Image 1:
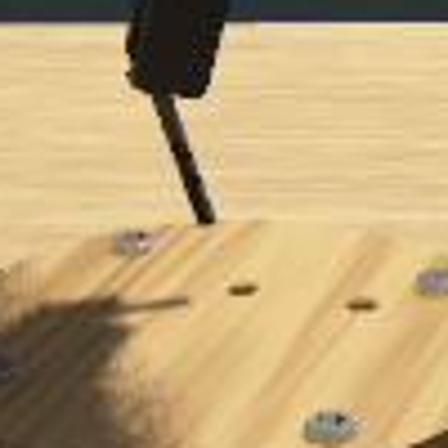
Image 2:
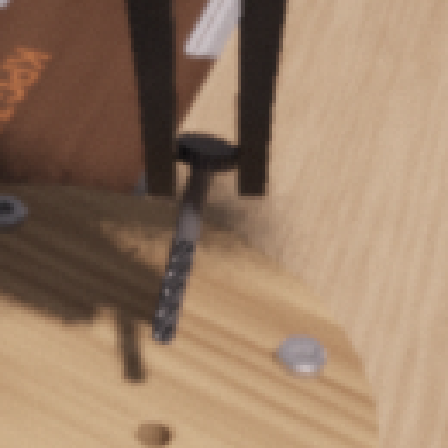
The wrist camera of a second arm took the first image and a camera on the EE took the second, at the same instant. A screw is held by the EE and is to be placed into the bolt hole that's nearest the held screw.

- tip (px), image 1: (207, 223)
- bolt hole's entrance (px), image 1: (241, 288)
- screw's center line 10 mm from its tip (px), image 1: (184, 159)
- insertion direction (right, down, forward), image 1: [0.07, 0.91, 0.42]
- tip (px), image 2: (161, 338)
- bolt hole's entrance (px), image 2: (153, 431)
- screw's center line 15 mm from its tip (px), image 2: (189, 221)
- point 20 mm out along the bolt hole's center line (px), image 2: (168, 304)
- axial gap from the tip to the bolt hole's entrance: 0.0106 m
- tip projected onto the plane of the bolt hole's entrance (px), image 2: (154, 403)
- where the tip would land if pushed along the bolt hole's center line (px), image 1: (210, 291)
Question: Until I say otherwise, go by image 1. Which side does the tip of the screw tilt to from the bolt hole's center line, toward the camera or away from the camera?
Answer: toward
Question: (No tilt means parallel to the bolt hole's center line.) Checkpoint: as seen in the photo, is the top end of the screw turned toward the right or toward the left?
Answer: left
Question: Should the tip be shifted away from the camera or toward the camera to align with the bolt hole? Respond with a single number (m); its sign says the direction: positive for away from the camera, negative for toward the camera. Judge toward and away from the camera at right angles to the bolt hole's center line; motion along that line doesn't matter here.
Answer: +0.0007
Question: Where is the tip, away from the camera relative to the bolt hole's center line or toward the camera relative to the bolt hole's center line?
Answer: toward
